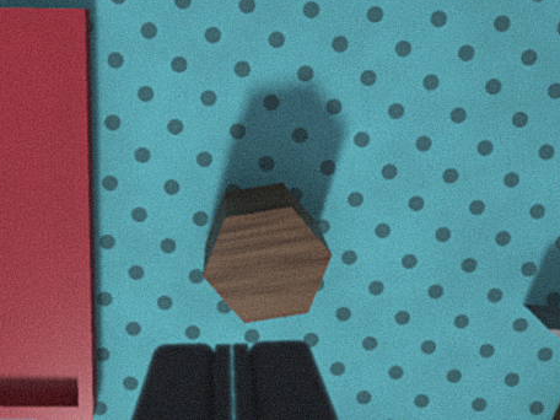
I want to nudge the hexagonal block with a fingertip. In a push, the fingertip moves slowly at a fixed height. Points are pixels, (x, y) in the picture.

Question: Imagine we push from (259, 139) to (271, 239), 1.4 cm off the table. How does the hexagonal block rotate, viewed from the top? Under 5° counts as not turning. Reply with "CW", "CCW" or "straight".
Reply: CW
